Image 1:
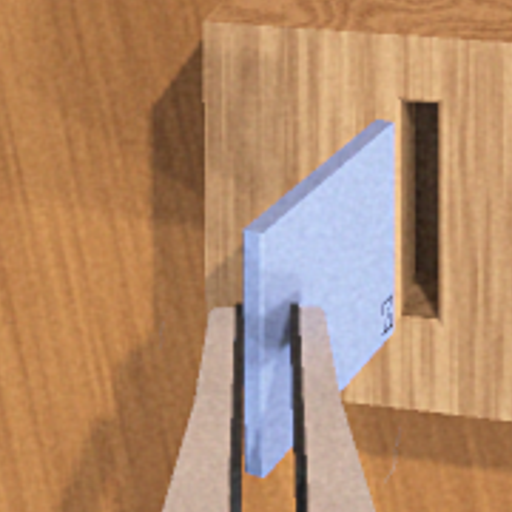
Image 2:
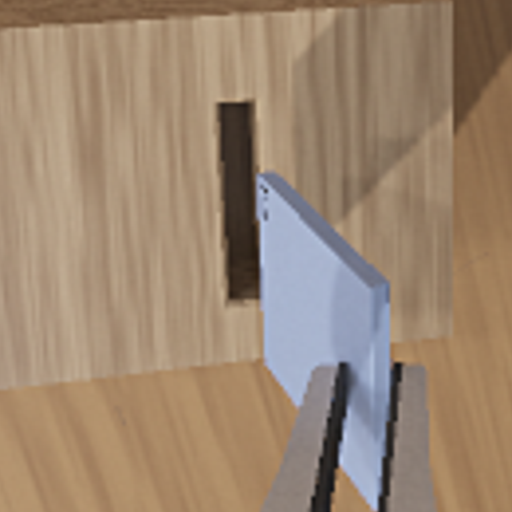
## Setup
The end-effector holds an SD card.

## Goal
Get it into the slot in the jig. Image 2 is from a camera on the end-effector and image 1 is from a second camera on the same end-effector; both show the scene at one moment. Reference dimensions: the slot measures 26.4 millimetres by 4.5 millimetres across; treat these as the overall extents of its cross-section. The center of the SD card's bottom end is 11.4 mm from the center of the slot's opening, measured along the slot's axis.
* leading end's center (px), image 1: (386,224)
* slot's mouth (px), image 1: (418,211)
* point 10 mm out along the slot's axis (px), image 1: (406,249)
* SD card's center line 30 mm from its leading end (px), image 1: (262,345)
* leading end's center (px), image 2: (269,267)
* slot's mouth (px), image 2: (242,204)
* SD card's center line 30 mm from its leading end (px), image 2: (373,389)
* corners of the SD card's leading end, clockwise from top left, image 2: (256,172), (273,169), (281,358), (264,362)
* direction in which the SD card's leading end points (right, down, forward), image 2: [-0.47, -0.23, 0.85]
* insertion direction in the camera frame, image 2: [-0.23, -0.25, 0.94]
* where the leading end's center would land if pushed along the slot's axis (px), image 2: (260,227)
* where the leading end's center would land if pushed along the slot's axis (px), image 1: (401,183)
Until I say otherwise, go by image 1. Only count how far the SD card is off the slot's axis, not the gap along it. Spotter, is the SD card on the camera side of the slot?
Yes
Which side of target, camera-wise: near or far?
Near.
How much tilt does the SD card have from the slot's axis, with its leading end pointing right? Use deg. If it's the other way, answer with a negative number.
14
